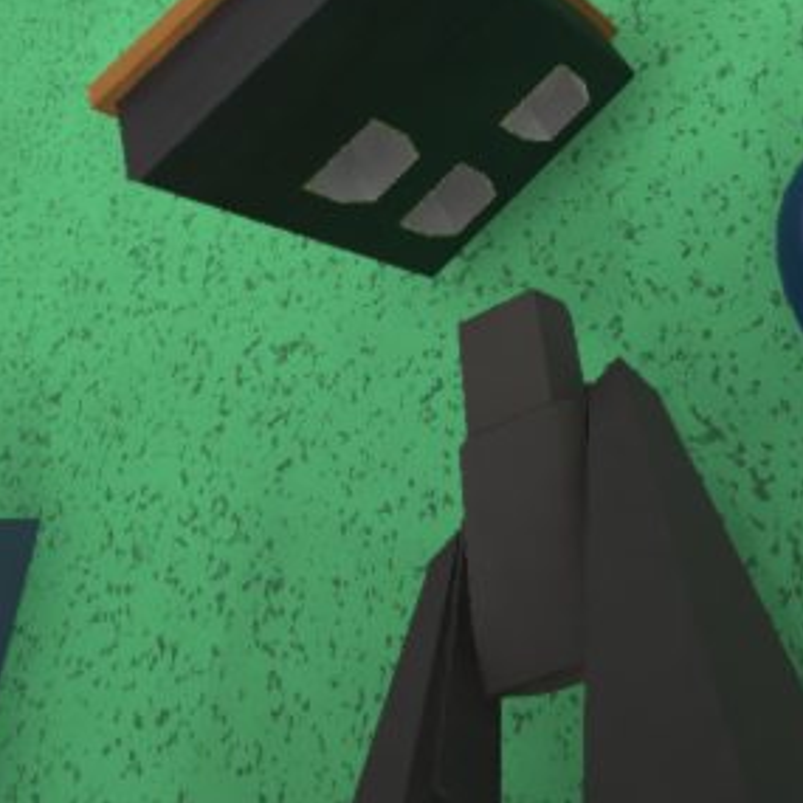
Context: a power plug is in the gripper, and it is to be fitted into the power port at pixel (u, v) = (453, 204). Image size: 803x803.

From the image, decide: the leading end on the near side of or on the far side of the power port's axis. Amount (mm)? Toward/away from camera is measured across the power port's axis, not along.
10 mm to the near side
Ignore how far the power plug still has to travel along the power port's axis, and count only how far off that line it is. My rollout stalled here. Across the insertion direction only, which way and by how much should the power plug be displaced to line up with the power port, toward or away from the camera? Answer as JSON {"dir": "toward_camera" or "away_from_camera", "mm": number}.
{"dir": "away_from_camera", "mm": 10}
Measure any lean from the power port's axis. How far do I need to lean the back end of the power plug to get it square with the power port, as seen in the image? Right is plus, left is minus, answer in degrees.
20.0°
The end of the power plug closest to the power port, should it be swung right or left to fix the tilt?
It should be swung left.
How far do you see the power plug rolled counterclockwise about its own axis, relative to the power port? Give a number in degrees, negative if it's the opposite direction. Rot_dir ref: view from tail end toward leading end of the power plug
1.7
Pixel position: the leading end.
(521, 316)
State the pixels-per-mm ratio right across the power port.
5.4
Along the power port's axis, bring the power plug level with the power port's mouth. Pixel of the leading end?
(447, 173)
